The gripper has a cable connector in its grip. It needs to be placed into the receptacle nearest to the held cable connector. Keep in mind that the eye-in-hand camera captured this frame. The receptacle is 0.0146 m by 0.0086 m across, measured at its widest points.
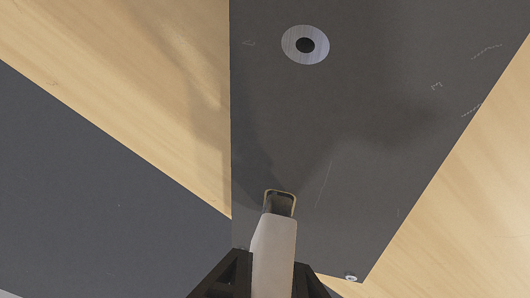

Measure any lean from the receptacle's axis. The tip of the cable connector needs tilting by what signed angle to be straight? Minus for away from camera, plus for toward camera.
+7°
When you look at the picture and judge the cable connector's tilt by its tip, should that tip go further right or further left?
The tip should go further right.
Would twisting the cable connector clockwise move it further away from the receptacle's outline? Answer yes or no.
Yes
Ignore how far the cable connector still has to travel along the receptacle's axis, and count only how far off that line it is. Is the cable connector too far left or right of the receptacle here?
left
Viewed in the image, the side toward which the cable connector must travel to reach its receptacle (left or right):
Right
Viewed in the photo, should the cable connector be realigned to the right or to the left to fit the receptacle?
Right
